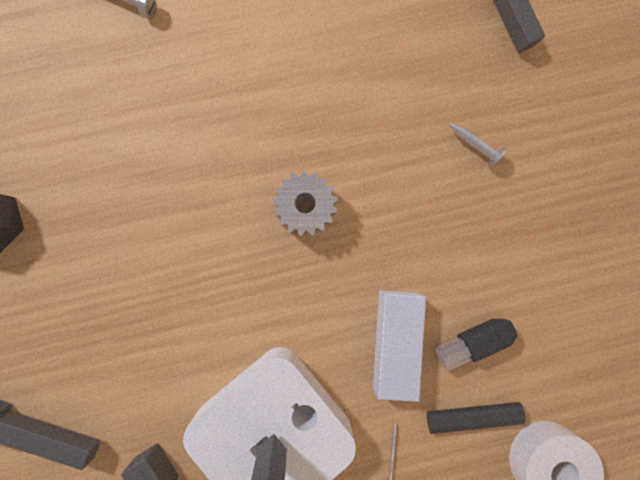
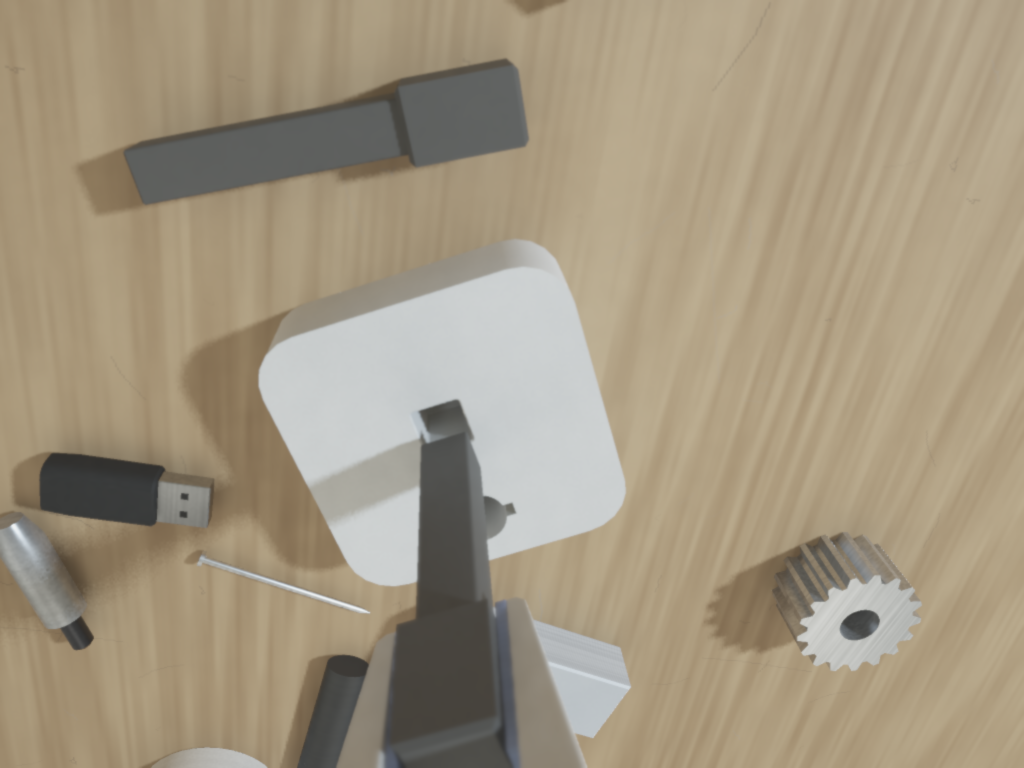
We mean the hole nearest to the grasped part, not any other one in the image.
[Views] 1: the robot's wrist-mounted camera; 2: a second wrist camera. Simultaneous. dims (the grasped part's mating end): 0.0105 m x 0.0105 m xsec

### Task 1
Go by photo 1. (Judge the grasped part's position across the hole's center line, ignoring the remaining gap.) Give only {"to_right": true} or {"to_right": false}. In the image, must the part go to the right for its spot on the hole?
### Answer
{"to_right": false}
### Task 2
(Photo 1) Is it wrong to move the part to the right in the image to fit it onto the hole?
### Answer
Yes
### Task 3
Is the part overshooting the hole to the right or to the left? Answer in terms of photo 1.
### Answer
right
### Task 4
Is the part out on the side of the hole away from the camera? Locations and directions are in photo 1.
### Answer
No
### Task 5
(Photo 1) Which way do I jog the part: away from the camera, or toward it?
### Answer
away
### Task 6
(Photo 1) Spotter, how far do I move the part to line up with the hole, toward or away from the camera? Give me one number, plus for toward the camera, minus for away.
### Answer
-4.4 mm
